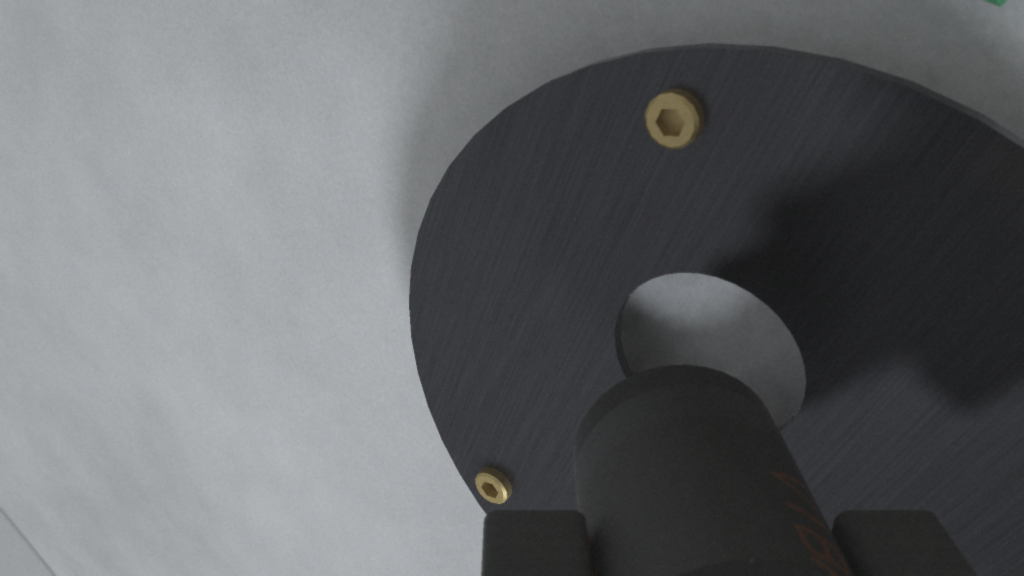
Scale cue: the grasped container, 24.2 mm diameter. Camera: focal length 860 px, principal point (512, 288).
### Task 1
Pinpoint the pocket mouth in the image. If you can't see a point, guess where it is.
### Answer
(704, 362)
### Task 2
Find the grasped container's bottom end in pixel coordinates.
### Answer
(671, 444)
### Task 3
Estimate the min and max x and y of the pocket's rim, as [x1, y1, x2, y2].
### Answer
[614, 272, 804, 444]
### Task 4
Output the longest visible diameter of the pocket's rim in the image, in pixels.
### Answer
205 px
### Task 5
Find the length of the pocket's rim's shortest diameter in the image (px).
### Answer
153 px
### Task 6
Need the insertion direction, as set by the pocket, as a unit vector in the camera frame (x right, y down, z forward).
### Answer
[0.54, -0.46, 0.71]
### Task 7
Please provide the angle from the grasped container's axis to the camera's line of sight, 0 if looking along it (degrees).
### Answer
35 degrees
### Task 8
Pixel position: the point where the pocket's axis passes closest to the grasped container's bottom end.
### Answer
(664, 416)
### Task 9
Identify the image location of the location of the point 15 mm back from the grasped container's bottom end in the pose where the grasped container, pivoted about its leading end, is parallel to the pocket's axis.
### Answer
(615, 525)
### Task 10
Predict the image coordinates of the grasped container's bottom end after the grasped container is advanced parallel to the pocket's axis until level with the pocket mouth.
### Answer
(710, 388)
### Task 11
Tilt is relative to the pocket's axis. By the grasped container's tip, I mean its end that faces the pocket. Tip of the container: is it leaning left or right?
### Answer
Left.
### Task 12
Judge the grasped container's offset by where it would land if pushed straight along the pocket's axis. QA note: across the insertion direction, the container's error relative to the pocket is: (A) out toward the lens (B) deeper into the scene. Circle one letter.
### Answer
B
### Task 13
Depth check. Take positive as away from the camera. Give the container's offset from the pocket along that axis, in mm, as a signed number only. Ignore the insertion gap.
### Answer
+3.2
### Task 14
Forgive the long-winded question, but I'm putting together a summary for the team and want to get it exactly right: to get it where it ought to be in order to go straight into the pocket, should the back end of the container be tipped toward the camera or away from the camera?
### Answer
Away
